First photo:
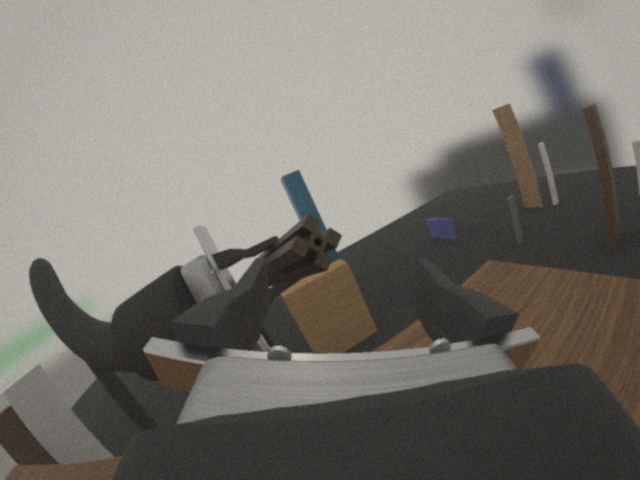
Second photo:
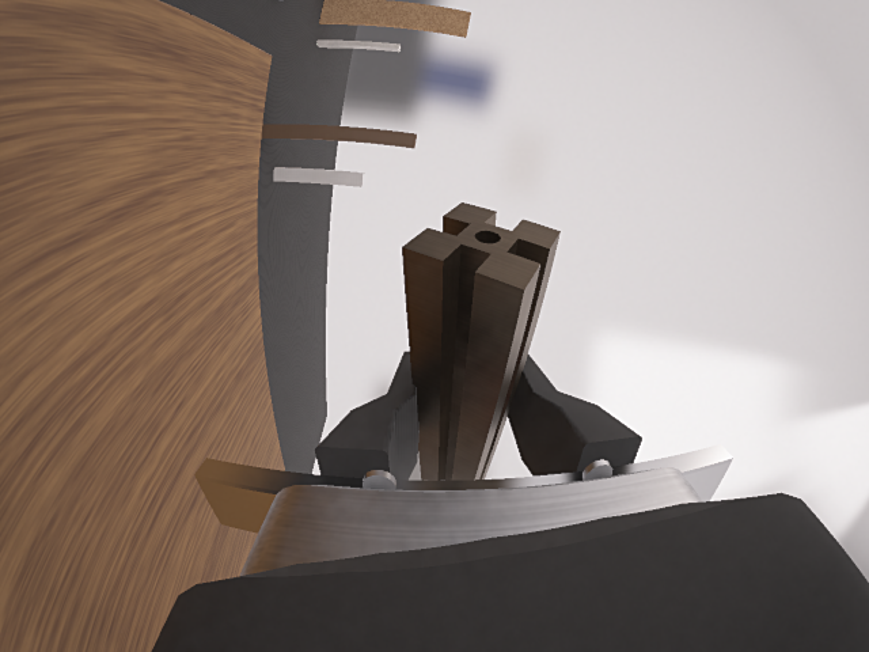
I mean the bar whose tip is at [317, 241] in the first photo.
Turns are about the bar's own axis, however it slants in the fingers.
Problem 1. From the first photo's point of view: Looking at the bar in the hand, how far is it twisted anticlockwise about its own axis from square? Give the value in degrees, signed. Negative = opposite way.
+31.5
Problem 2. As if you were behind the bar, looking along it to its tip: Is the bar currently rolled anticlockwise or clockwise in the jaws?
Clockwise
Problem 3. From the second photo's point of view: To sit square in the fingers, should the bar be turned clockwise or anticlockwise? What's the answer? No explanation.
Anticlockwise
